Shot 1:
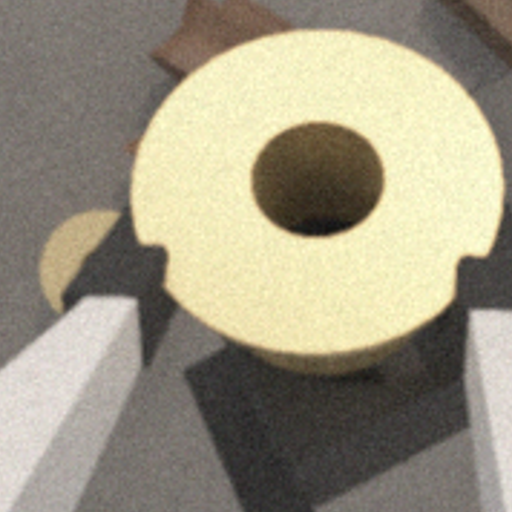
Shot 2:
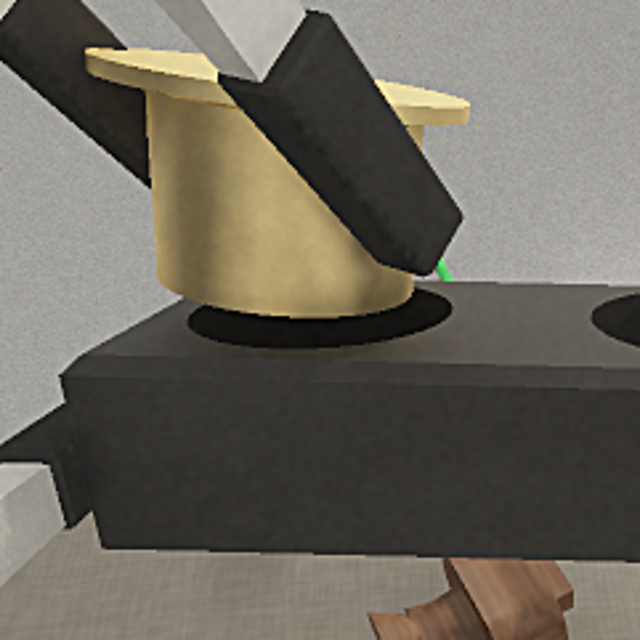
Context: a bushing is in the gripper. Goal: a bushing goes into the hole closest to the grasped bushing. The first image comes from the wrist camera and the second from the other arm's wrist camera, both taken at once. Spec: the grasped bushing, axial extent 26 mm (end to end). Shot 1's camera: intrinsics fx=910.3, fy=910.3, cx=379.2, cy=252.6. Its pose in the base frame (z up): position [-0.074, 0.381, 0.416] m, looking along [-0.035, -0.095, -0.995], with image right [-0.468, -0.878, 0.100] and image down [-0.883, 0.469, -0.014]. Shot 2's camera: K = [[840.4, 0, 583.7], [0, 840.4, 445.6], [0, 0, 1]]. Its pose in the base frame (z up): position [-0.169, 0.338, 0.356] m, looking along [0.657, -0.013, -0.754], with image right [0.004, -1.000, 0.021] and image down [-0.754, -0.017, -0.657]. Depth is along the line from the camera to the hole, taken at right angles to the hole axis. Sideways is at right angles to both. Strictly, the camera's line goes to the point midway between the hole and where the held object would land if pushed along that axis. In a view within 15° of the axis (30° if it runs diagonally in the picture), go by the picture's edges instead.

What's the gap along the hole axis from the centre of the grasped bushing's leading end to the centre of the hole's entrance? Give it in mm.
4 mm
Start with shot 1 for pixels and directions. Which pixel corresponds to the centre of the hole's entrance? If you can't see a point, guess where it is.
(366, 272)
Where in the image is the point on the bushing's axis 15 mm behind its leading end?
(321, 218)
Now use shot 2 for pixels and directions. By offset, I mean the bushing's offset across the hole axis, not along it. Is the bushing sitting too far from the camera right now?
Yes
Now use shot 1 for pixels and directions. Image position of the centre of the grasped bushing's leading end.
(326, 266)
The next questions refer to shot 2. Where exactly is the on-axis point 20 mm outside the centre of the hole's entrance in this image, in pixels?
(308, 155)
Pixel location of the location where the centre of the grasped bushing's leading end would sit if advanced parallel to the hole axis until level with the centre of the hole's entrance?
(293, 305)
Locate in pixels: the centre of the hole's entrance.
(325, 310)
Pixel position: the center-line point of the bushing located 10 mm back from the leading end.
(291, 204)
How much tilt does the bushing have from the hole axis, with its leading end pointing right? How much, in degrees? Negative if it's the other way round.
-7
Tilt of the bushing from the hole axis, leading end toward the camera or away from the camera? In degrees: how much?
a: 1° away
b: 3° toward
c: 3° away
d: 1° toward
c
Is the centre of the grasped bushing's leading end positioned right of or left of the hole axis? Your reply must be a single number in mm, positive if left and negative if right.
4
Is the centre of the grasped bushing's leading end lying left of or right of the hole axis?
Left
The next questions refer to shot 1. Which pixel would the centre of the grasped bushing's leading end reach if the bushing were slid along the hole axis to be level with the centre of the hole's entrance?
(330, 275)
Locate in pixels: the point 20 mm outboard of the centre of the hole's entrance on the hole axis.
(347, 215)
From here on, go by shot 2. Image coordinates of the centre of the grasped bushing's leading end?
(290, 279)
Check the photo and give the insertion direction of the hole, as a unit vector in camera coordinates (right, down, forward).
[-0.02, 0.91, 0.41]
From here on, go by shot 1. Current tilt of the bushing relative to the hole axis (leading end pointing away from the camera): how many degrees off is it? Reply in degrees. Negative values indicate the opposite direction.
0
